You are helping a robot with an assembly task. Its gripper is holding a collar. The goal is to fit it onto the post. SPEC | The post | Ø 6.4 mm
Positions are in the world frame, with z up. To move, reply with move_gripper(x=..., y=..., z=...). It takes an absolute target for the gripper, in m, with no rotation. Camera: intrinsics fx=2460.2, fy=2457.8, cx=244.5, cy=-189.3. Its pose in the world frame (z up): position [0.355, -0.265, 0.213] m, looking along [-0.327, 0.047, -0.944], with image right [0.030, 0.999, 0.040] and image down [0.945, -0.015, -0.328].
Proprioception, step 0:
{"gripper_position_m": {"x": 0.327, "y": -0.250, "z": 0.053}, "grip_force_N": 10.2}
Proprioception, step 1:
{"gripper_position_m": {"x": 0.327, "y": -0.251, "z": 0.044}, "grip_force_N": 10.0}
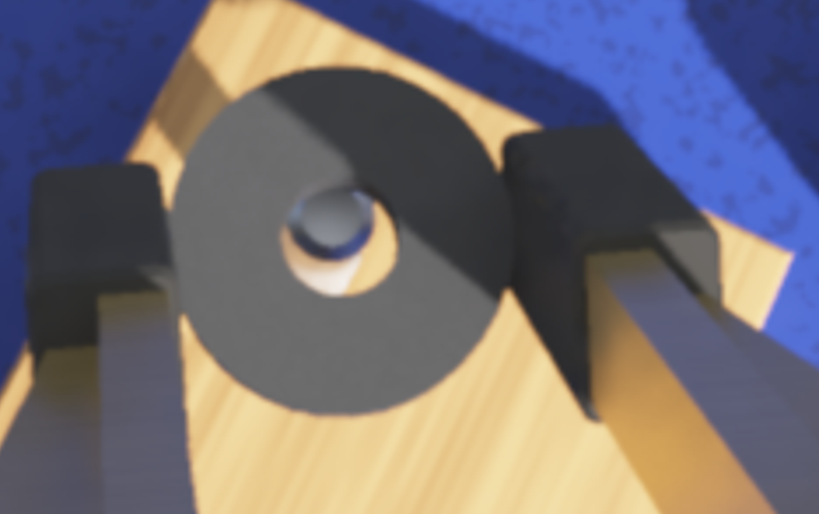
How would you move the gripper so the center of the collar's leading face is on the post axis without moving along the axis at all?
move_gripper(x=0.325, y=-0.251, z=0.044)
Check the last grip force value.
10.0 N
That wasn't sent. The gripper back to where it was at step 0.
move_gripper(x=0.327, y=-0.250, z=0.053)
